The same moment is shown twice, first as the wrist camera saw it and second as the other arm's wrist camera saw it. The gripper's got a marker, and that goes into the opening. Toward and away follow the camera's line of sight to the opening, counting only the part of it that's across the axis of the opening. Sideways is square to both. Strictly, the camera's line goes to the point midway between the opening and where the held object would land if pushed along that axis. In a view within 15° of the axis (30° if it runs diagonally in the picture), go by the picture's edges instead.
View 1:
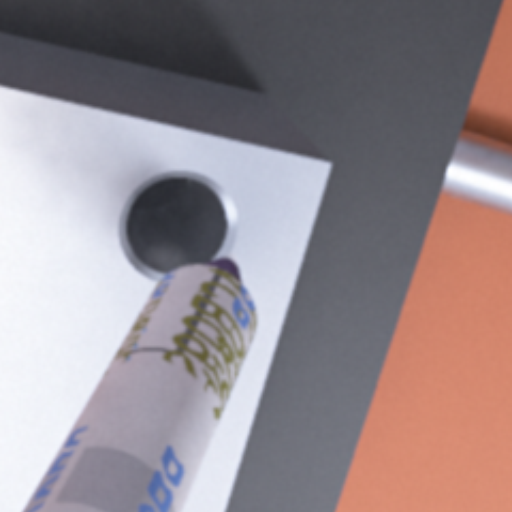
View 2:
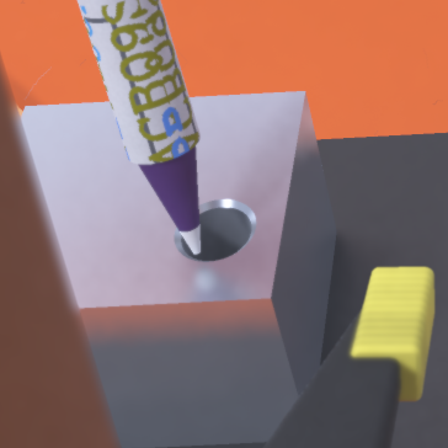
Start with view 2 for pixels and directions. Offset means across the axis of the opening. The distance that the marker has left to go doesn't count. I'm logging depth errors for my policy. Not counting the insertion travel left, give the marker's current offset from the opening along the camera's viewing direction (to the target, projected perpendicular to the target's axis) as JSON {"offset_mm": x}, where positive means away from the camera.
{"offset_mm": -8}

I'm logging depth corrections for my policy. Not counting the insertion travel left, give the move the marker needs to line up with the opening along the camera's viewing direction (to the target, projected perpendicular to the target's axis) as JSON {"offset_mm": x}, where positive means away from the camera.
{"offset_mm": 8}

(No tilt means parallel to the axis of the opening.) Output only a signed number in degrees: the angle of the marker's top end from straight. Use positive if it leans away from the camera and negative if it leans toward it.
18.4

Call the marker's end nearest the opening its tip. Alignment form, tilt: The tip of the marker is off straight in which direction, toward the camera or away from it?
The tip is off straight by 18.4° toward the camera.

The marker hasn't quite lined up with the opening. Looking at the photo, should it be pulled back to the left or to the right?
It should be pulled back to the right.

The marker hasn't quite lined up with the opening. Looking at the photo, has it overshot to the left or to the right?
It has overshot to the left.

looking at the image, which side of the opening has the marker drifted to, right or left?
left
